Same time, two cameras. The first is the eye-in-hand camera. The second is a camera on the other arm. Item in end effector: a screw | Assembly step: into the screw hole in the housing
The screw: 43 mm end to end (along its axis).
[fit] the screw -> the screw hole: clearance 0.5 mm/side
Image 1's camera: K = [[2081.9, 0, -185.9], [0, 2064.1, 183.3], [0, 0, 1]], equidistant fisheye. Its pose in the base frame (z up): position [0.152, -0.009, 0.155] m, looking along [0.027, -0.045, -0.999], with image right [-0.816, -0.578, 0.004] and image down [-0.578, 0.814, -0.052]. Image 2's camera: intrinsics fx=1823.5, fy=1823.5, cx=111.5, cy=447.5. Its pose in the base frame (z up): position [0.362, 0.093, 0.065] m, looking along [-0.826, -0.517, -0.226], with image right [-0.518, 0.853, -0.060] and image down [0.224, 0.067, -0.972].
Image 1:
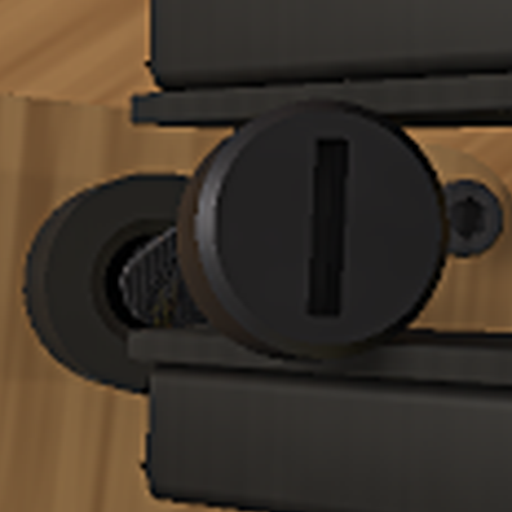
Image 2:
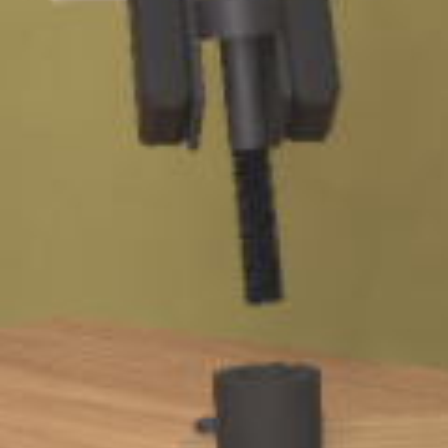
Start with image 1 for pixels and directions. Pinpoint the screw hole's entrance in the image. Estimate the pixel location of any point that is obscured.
(156, 283)
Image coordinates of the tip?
(166, 283)
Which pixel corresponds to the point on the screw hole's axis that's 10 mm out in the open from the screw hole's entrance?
(182, 283)
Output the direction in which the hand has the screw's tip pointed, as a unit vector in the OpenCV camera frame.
[0.00, 0.10, 0.99]
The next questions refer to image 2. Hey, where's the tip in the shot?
(264, 301)
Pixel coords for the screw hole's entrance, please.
(266, 373)
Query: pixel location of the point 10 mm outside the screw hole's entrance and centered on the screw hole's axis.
(263, 303)
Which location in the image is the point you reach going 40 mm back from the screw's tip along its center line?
(237, 11)
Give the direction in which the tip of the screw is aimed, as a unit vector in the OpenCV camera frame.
[0.11, 0.97, 0.23]
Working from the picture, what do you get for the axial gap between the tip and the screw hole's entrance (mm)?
10.5 mm
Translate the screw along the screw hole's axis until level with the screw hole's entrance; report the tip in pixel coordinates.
(267, 374)
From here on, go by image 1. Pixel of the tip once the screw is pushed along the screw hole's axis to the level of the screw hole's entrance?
(139, 284)
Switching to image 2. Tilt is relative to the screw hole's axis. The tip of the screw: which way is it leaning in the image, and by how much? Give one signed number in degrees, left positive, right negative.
-3°
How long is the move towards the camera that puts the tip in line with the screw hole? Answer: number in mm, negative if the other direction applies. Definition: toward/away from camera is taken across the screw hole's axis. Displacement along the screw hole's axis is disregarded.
-1.1
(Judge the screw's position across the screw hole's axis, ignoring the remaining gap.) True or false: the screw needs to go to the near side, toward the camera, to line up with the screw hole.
False
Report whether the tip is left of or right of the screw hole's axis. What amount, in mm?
Right, 0.2 mm
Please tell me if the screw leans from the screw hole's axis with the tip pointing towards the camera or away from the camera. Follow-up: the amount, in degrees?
Away, 1°
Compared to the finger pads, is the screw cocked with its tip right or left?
Right
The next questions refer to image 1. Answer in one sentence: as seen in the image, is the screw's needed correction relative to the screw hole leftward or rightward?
Its needed correction is rightward.
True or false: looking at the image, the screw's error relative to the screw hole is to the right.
False
